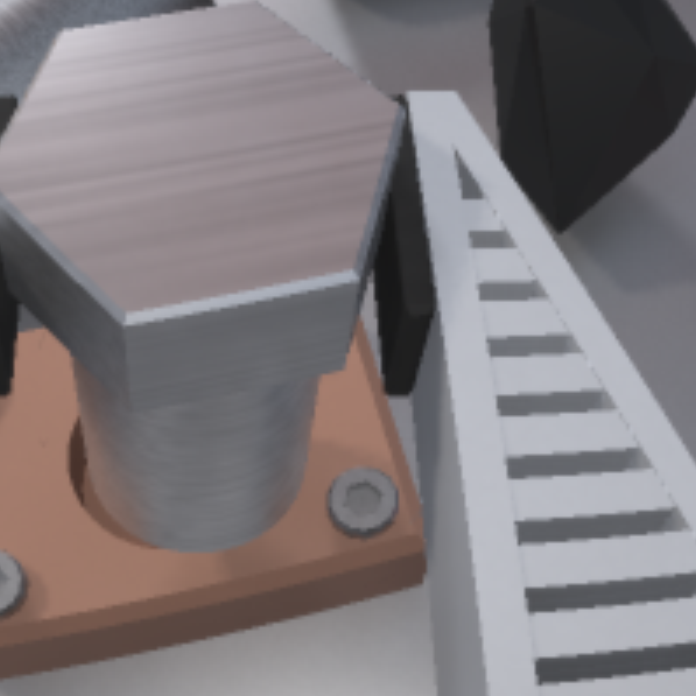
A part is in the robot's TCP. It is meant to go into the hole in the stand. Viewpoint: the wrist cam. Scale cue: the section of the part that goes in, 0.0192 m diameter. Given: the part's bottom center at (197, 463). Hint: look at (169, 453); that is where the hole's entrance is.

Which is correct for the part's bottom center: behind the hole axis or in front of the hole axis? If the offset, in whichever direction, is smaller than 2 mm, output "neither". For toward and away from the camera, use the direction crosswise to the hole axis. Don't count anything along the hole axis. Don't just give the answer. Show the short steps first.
Bottom at (197, 463), hole at (169, 453)
Gap along the axis ≈ 7.3 mm
Pushed straight in, it lands at (203, 488)
Its miss has a component of 43.0 px toward the viewer
Scale that way ≈ 9.75 px/mm
Offset = 43.0 / 9.75 = 4.4 mm
Final answer: In front
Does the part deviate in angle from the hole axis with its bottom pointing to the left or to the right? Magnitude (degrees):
Left, 6 degrees
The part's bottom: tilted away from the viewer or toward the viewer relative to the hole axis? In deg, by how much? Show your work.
Bottom at (197, 463)
30 mm back along its center line: (196, 278)
If it were straight, that would be at (163, 320)
The difference has a component of 34.4 px away from the viewer
At about 12.65 px/mm, that's 34.4 / 12.65 = 2.7 mm
Its top leans asin(2.7 / 30) = 5° that way, so its bottom points toward the viewer
Final answer: Toward, 5 degrees
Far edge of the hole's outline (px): (146, 364)
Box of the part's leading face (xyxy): [111, 390, 281, 540]
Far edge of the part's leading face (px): (177, 392)
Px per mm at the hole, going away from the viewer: 9.6
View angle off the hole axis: 21 degrees
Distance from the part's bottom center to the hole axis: 5.0 mm
